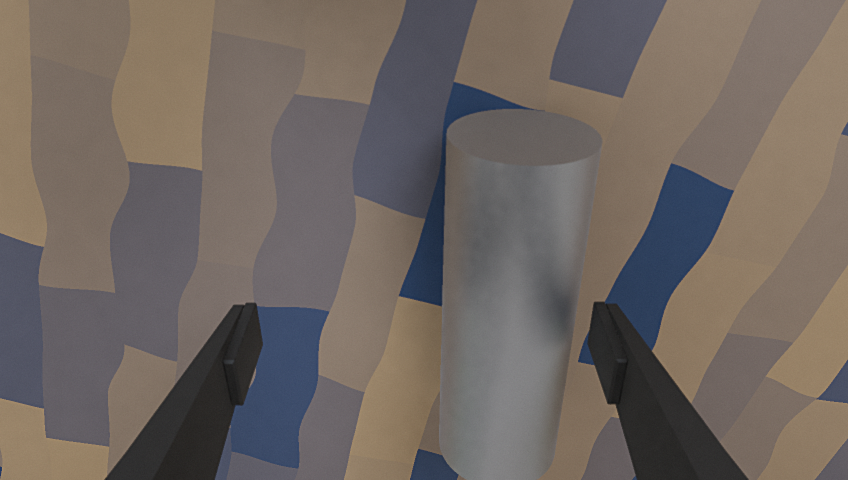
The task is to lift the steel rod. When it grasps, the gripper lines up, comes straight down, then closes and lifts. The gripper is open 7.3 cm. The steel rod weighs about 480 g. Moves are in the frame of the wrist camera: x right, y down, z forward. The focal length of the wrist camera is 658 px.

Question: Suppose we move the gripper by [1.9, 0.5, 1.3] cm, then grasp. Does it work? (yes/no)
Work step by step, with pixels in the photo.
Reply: Open fingertips: [352, 336] and [654, 335]
Their height above the table: 1.2 cm
Way in: clear.
The fingers overlap it by 1.9 cm from their tips.
Width at the pads: 2.9 cm
Once gripped, the pads press on it head-on.
Weight: about 480 g
Center of mass: [508, 309], 1.0 cm horizontally from the middle of where it's gripped
The pads can hold that.
Answer: yes

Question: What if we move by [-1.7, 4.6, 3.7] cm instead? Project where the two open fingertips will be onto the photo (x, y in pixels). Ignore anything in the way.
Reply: [233, 469] and [495, 469]

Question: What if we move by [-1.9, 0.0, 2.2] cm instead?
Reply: [204, 312] and [491, 311]

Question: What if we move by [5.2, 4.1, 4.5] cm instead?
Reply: [478, 445] and [729, 445]
